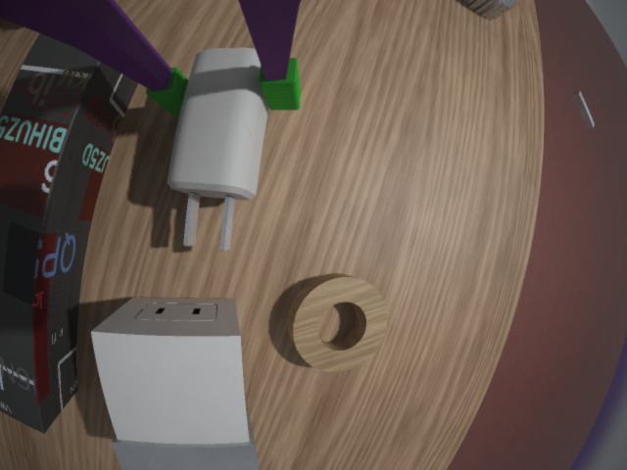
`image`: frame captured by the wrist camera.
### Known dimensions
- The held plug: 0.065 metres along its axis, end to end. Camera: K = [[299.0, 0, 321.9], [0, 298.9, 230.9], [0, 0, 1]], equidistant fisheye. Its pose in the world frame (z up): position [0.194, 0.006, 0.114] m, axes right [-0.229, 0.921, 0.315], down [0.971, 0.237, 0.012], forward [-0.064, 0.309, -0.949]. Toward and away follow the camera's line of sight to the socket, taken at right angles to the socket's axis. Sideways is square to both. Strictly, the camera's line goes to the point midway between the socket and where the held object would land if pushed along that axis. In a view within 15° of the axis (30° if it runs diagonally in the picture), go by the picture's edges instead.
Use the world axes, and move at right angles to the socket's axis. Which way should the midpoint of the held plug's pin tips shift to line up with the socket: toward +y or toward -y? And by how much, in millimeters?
-y, 10 mm
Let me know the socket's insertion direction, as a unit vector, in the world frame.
[0.98, 0.22, 0.00]
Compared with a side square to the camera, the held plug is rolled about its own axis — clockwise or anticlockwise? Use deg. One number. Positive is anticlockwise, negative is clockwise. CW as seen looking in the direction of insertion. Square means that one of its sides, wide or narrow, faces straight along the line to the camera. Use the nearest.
-20
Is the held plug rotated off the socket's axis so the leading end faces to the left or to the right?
left
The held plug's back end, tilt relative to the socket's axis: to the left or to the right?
right
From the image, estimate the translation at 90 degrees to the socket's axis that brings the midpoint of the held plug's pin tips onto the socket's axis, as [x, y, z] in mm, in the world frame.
[2.3, -10.1, -0.3]
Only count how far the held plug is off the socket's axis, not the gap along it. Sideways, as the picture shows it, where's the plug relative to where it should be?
Too far right
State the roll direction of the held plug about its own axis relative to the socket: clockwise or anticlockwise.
clockwise
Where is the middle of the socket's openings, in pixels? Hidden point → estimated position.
(178, 311)
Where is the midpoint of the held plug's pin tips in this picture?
(206, 248)
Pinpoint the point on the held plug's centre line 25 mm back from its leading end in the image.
(215, 171)
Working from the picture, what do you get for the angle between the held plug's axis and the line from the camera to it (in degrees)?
85°
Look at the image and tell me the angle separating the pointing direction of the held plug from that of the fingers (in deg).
90°
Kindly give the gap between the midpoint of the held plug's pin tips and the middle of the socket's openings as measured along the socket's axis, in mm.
21 mm
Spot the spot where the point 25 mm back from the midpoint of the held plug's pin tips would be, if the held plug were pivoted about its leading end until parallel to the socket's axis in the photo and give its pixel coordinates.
(209, 171)
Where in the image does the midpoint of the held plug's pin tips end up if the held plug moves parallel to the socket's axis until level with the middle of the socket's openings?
(208, 311)
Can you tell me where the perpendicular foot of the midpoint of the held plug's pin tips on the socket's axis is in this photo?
(175, 247)
